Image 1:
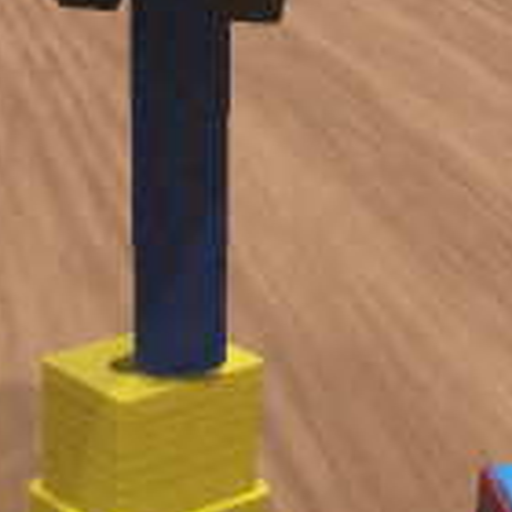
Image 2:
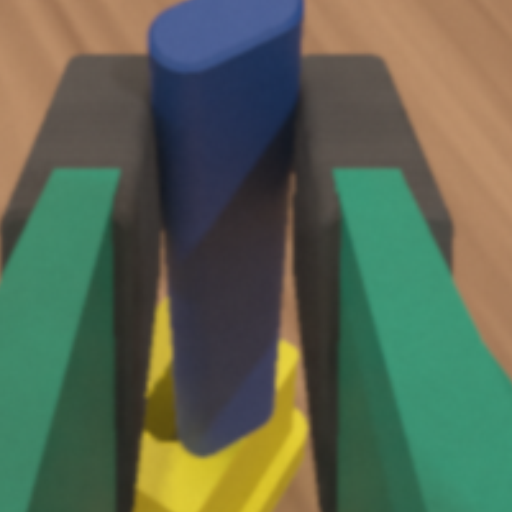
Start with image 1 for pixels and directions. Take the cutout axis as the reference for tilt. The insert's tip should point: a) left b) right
a

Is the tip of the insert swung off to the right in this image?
Yes.

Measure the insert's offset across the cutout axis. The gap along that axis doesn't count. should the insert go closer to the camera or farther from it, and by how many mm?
farther from the camera, 5.7 mm

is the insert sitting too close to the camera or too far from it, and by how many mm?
too close to the camera, 5.7 mm

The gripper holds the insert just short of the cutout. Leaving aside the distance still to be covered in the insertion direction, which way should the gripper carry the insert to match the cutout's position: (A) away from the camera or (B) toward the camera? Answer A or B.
A

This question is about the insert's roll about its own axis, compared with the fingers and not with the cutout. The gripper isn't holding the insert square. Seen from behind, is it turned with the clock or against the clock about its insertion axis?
It's turned against the clock.

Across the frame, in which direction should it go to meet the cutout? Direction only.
left

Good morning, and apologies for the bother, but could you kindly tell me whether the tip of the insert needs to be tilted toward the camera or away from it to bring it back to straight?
Toward

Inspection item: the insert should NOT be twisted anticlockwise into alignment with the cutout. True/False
False

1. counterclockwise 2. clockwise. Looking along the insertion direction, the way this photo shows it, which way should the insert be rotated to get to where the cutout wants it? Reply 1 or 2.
1

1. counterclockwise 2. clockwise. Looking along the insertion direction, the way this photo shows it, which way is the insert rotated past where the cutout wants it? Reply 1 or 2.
2
